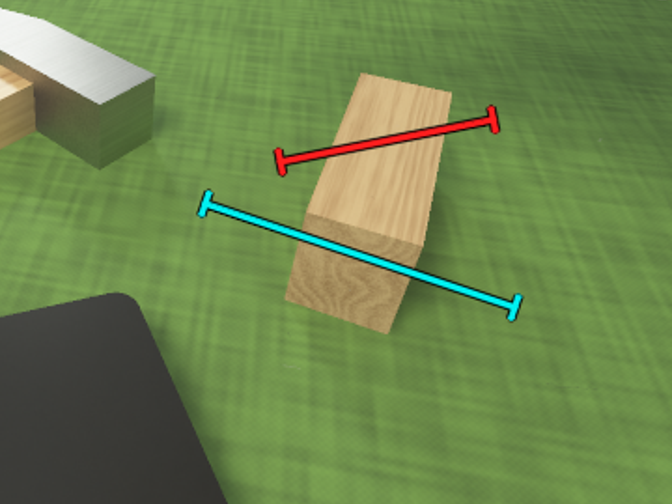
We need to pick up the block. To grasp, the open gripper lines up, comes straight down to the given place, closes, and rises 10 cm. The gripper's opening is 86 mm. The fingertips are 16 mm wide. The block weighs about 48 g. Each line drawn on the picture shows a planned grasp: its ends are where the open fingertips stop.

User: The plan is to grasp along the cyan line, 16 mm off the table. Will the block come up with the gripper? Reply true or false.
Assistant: true
